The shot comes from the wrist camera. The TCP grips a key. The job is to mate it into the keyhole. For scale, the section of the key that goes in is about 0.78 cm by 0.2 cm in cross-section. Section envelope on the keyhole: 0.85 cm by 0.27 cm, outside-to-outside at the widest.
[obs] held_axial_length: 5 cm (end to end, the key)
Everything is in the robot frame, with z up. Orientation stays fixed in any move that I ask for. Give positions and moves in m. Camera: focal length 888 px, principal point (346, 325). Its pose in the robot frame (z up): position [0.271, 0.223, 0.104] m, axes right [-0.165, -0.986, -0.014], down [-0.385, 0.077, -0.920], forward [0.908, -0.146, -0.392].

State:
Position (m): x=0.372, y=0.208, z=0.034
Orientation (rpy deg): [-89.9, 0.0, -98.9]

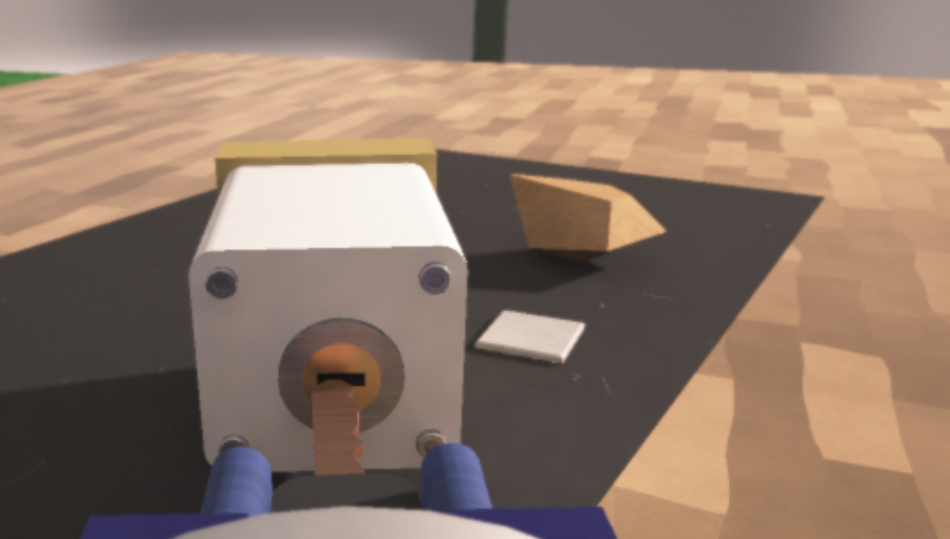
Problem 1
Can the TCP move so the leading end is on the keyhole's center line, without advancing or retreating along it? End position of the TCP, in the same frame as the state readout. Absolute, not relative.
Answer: x=0.372, y=0.207, z=0.034
